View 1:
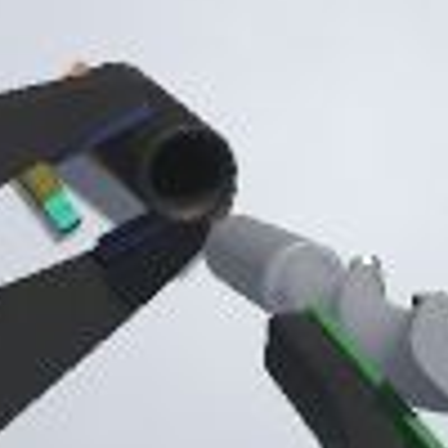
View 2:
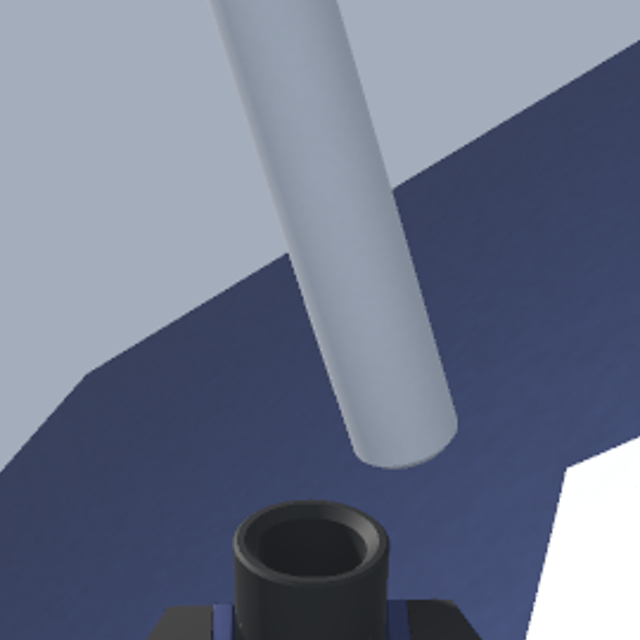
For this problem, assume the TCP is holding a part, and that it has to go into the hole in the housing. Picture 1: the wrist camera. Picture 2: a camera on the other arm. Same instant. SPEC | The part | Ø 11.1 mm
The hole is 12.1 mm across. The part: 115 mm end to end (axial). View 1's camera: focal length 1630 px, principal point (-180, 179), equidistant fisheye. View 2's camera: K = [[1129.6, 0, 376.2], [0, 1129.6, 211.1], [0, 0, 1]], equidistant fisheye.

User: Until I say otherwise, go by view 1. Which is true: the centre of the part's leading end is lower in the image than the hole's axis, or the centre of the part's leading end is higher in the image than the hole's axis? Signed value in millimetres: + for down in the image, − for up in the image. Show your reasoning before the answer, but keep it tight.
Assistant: Leading end at (237, 249), hole at (188, 176)
Gap along the axis ≈ 11.9 mm
Pushed straight in, it lands at (213, 225)
Its miss has a component of 50.5 px down in the image
Scale that way ≈ 5.93 px/mm
Offset = 50.5 / 5.93 = 8.5 mm
Answer: 8.5
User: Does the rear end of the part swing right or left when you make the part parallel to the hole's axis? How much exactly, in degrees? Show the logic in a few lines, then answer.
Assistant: Leading end at (237, 249)
50 mm back along its center line: (304, 284)
If it were straight, that would be at (364, 377)
The difference has a component of 63.8 px left
At about 7.12 px/mm, that's 63.8 / 7.12 = 9.0 mm
Its rear end leans asin(9.0 / 50) = 10° that way, so its leading end points right
Answer: 10° right
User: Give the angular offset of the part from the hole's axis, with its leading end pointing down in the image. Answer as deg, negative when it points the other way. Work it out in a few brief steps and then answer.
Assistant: Leading end at (237, 249)
50 mm back along its center line: (304, 284)
If it were straight, that would be at (364, 377)
The difference has a component of 90.6 px up in the image
At about 7.33 px/mm, that's 90.6 / 7.33 = 12.4 mm
Its rear end leans asin(12.4 / 50) = 14° that way, so its leading end points down in the image
Answer: 14
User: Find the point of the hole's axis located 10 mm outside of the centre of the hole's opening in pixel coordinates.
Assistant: (208, 195)
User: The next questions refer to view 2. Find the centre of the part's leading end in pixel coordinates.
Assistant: (408, 443)
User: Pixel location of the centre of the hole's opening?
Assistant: (311, 538)
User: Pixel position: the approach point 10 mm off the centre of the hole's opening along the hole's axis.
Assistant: (312, 459)
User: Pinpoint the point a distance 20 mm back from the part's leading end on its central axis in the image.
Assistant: (355, 273)
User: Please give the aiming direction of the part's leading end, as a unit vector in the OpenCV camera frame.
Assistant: [0.27, 0.90, 0.33]
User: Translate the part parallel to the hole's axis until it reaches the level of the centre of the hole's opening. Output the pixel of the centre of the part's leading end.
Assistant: (403, 538)
